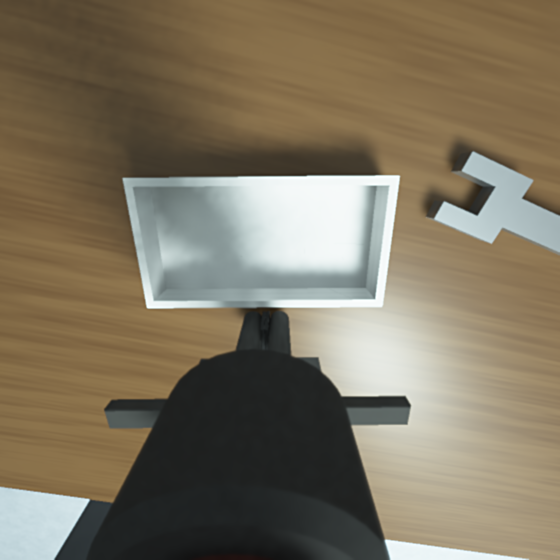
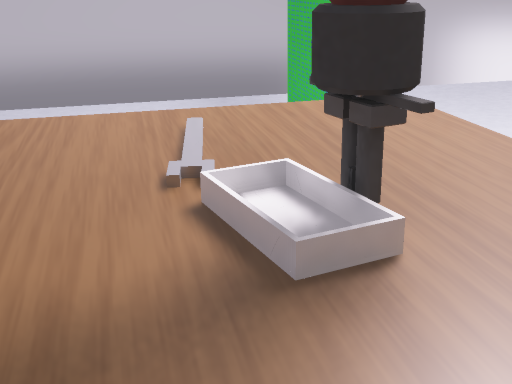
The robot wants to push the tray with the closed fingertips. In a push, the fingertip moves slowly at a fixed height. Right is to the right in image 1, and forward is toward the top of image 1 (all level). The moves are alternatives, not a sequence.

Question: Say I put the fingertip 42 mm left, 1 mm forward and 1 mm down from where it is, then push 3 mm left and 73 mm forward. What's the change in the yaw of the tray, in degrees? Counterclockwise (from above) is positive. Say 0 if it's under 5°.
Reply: -40

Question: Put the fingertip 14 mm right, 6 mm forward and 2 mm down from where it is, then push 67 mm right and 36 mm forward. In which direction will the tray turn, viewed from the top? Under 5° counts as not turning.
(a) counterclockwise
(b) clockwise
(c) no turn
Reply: a

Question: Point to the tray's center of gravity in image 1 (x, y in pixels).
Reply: [264, 241]

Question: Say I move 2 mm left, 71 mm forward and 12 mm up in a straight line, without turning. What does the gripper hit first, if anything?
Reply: The tray

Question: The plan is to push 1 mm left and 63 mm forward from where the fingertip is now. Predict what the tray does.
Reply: It slides along with almost no turn.

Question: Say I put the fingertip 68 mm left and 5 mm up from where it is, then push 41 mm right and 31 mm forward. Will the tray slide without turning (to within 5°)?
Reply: No
